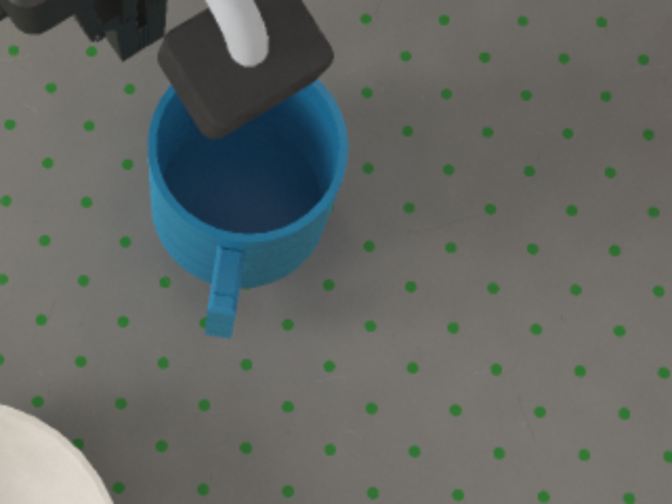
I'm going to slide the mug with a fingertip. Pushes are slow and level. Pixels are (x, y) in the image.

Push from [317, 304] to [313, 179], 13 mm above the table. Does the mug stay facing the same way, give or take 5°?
No
